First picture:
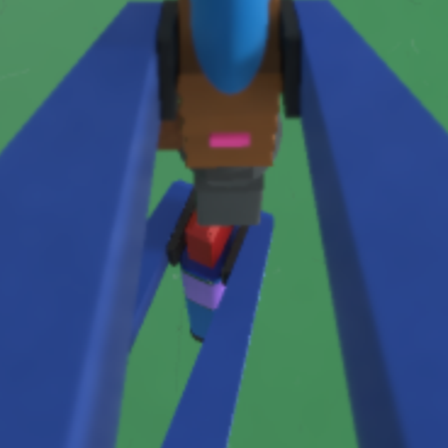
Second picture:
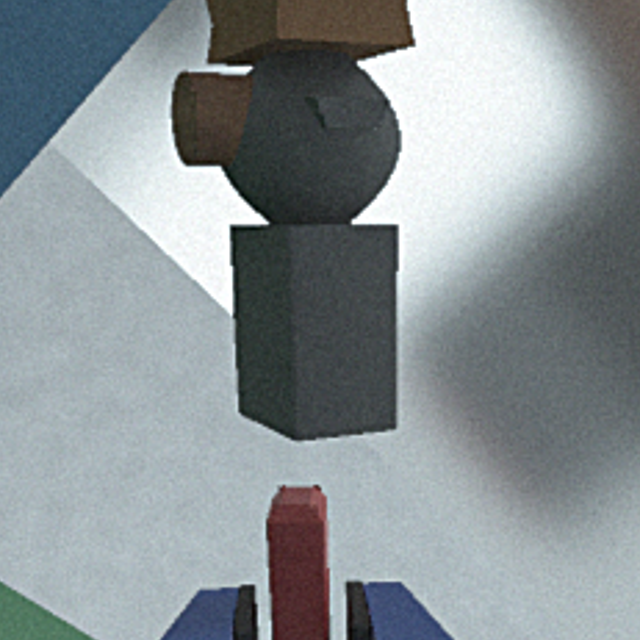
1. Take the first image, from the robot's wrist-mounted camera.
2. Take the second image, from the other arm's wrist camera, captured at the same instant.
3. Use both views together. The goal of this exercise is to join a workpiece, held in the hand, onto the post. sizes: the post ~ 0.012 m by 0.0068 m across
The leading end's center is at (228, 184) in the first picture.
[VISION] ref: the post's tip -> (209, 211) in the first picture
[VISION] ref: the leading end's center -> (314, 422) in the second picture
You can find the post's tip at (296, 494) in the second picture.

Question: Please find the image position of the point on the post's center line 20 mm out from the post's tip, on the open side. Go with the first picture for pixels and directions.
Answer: (208, 178)

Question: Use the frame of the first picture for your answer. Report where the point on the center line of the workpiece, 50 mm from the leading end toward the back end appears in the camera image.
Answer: (228, 83)

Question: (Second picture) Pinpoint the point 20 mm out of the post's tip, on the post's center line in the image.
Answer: (289, 318)

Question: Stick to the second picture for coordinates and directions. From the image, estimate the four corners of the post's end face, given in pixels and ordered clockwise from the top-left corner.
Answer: (278, 484), (319, 483), (317, 505), (272, 506)

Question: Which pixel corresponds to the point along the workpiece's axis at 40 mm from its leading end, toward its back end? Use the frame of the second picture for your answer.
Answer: (305, 39)

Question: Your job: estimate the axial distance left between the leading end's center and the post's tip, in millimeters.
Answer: 8 mm

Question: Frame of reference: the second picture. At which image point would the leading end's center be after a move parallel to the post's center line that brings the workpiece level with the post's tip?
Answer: (316, 484)

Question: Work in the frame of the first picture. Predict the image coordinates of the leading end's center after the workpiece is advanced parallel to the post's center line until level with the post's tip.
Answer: (228, 196)

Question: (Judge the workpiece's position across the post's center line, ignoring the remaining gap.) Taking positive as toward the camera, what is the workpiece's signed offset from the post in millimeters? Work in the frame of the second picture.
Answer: -5 mm

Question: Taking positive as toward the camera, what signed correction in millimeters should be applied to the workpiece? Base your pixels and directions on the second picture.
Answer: +5 mm

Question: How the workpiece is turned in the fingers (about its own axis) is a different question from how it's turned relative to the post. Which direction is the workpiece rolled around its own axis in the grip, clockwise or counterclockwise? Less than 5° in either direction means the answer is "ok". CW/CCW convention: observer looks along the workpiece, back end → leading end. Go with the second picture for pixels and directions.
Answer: ok

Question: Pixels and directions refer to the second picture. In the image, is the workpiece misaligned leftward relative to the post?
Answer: No

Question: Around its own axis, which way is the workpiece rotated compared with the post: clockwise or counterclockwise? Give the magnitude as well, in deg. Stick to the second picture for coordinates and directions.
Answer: Counterclockwise, 26°
